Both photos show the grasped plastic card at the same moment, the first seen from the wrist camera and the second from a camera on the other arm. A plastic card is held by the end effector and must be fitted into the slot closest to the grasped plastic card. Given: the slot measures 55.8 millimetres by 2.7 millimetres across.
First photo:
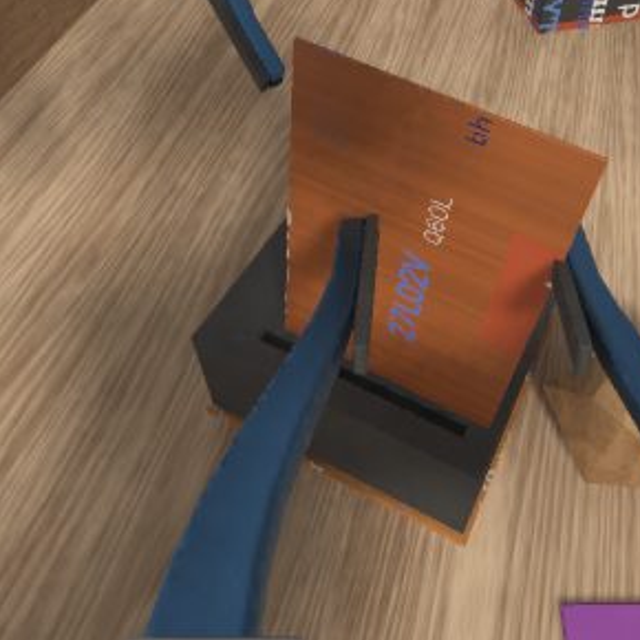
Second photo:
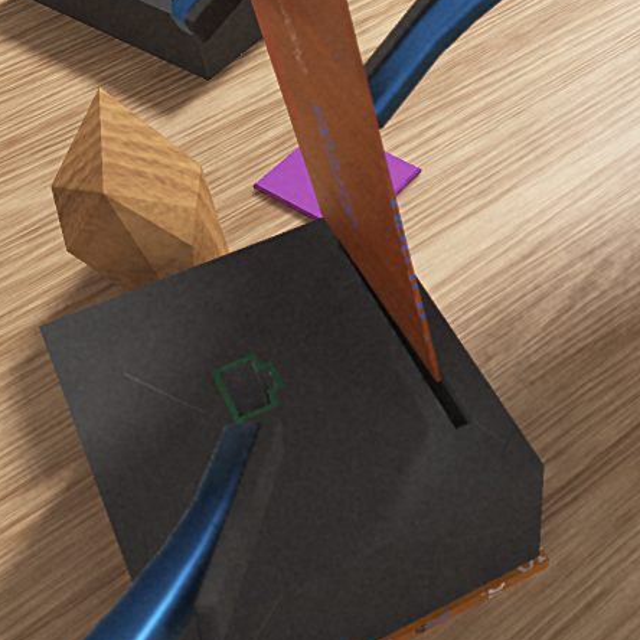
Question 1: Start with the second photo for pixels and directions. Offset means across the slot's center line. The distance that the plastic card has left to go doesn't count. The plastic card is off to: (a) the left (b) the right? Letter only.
a
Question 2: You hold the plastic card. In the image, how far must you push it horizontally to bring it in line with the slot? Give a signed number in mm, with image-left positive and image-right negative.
-3.2 mm
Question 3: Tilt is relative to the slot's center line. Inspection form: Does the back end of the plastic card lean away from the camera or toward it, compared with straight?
The back end leans 2° away from the camera.
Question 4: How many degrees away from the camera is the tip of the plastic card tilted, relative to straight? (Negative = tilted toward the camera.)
-2°
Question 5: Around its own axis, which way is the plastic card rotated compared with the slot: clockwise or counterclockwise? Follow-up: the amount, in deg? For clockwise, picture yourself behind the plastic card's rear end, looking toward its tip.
1° counterclockwise
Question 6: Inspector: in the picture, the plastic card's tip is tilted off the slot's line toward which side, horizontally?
Right
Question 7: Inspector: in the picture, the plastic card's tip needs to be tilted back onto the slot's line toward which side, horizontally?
Left
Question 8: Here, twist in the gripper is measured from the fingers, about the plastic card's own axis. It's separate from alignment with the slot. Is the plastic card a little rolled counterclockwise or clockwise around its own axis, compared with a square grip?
Clockwise
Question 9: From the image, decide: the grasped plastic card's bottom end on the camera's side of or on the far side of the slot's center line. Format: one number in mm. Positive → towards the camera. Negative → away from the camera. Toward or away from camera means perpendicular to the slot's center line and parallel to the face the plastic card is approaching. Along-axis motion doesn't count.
-4.9
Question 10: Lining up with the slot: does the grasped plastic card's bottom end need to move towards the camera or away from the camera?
Towards
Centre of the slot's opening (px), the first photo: (360, 380)
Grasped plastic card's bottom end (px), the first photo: (384, 375)
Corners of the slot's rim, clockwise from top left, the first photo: (266, 329), (468, 425), (463, 436), (260, 338)
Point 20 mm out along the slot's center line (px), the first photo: (360, 337)
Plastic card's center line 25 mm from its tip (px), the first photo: (397, 316)
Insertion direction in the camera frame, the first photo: [-0.06, 0.70, 0.72]
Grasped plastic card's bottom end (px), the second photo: (377, 291)
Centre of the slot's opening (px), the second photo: (397, 322)
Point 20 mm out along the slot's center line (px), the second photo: (388, 257)
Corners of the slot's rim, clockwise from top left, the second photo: (336, 237), (347, 233), (468, 420), (455, 426)
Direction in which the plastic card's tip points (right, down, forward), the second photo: [0.10, 0.62, 0.78]
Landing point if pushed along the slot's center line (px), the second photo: (379, 306)
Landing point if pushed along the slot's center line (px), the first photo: (383, 385)
